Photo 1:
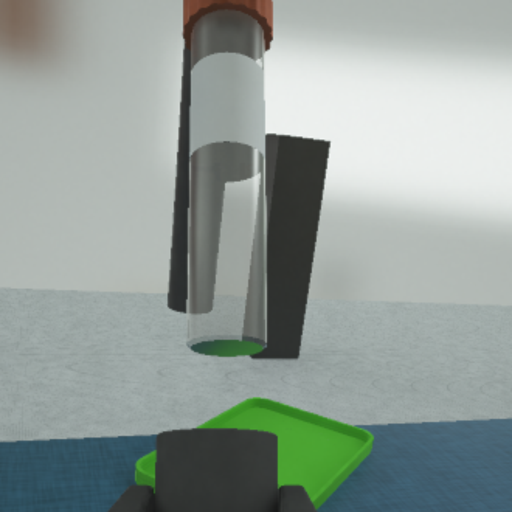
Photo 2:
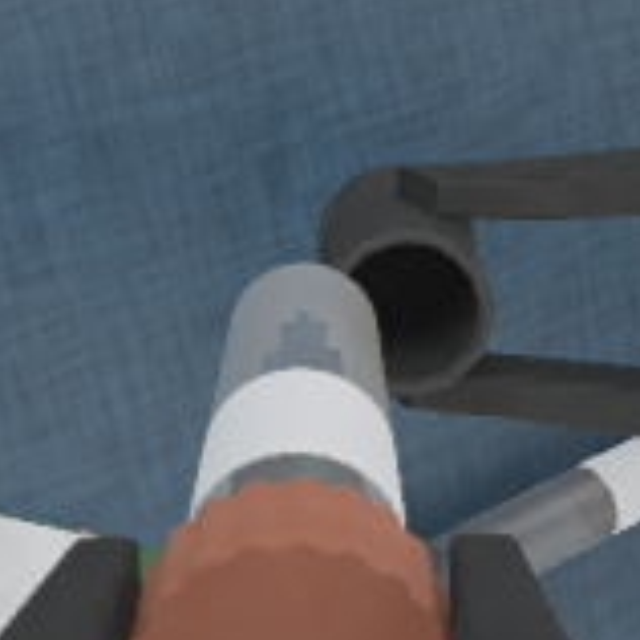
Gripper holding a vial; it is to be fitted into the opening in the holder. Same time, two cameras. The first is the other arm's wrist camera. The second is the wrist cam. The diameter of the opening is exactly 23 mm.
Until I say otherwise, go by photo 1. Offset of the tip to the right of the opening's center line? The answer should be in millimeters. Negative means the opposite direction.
2.2
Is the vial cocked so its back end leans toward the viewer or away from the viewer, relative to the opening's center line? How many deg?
1° toward
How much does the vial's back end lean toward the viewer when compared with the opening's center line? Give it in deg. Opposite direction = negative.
1
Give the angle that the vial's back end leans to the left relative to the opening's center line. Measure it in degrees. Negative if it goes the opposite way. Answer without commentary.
0
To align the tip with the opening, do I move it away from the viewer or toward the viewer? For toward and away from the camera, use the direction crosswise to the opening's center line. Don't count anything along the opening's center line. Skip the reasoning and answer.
toward
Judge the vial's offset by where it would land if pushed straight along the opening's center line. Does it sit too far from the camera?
Yes.
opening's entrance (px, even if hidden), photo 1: [217, 435]
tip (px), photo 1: [226, 348]
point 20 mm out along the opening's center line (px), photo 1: [218, 351]
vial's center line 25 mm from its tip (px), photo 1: [227, 260]
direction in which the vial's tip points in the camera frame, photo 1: [0.00, 0.98, -0.20]
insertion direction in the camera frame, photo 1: [0.00, 0.98, -0.21]
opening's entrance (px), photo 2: [408, 313]
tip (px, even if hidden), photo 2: [303, 334]
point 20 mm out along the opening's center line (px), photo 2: [413, 347]
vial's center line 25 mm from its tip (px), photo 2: [302, 385]
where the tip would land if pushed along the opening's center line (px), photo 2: [307, 293]
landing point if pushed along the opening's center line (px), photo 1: [226, 442]
